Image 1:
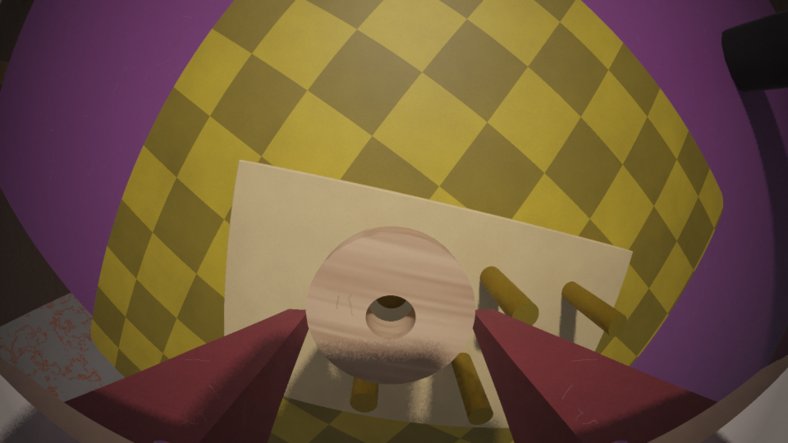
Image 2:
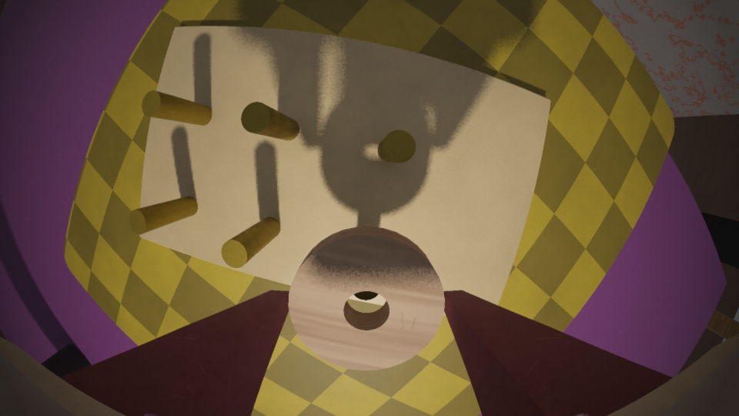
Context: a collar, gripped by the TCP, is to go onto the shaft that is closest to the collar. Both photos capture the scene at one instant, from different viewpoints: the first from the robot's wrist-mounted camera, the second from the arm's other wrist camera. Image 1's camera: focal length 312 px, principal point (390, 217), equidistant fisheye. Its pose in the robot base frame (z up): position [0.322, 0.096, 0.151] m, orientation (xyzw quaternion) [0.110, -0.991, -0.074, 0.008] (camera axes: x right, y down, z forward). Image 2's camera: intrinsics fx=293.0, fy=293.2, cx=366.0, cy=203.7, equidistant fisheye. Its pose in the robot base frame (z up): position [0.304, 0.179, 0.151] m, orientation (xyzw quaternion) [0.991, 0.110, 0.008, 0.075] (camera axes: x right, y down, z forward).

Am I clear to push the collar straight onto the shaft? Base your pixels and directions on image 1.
Yes. It's lined up and straight, so guide it straight on.
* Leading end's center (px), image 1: (390, 301)
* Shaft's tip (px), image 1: (391, 293)
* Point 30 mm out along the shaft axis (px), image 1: (391, 339)
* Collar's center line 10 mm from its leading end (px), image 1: (390, 315)
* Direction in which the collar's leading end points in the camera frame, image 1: [0.00, -0.15, 0.99]
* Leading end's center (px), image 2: (366, 295)
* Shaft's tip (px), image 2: (365, 286)
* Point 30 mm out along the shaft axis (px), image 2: (365, 332)
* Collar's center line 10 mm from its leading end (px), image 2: (366, 309)
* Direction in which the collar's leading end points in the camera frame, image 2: [0.00, -0.15, 0.99]
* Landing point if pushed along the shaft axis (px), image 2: (366, 286)
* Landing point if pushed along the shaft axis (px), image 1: (390, 293)
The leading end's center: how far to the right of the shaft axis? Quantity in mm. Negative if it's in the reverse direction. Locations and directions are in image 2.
0.3
